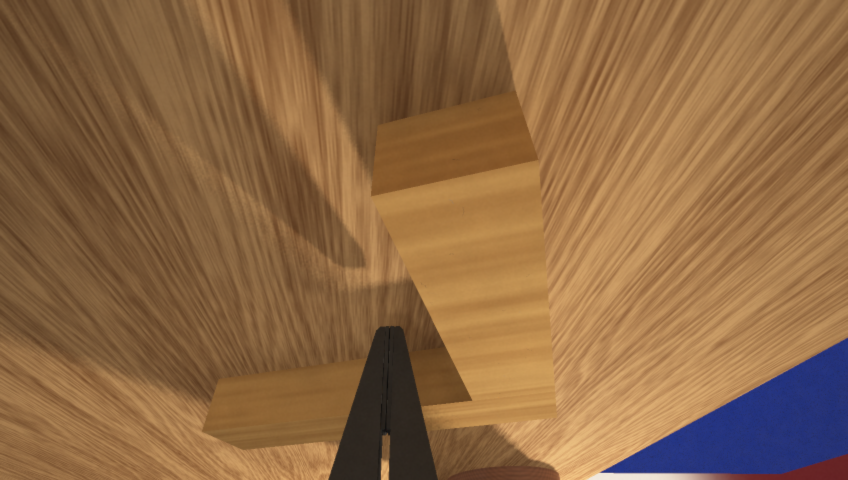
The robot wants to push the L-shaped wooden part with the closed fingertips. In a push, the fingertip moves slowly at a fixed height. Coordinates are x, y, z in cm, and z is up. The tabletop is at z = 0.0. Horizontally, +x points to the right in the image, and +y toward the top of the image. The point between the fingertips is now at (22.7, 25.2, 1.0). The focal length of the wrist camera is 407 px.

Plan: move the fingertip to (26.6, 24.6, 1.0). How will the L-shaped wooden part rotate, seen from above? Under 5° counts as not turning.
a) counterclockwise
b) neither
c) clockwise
c
